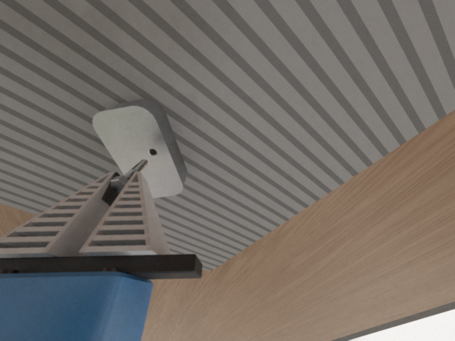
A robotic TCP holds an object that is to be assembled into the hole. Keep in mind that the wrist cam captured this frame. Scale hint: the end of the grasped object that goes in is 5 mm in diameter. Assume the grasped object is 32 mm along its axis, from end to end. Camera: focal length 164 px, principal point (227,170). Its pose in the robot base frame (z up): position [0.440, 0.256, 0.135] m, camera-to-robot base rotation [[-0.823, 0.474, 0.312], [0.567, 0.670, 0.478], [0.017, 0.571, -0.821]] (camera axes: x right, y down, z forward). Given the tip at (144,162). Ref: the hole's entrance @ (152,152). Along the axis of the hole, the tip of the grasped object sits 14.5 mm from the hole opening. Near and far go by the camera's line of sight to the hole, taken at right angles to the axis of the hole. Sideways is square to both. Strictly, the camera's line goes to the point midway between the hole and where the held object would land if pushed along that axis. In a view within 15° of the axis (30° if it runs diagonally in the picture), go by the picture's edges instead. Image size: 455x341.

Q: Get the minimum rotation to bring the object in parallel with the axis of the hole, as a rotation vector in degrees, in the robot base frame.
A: [-8, 5, 0]
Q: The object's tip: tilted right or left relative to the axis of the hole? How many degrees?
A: 6° right
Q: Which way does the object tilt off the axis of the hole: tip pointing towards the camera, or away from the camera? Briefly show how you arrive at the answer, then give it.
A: If it were straight, the object would be seen about 40° from end-on
It's seen about 34° from end-on
Its back end leans 40 - 34 = 6° towards the camera, so its tip points away from the camera
So: away
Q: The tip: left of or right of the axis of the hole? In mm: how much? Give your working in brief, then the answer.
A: Tip at (144,162), hole at (152,152)
Gap along the axis ≈ 14.5 mm
Pushed straight in, it lands at (152,152)
Its miss has a component of 0.4 px left
Scale that way ≈ 1.41 px/mm
Offset = 0.4 / 1.41 = 0.3 mm
So: 0.3 mm left
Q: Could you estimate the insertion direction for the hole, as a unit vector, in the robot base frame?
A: [0.00, 0.00, -1.00]
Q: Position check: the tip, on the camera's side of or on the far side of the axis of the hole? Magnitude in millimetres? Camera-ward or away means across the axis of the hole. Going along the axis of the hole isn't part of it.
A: 0.0 mm
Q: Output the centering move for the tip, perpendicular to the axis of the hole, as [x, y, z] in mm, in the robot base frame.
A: [-0.1, 0.3, 0.0]
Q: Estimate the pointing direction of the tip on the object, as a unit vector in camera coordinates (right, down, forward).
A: [-0.02, -0.43, 0.90]
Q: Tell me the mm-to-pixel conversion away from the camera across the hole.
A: 1.1
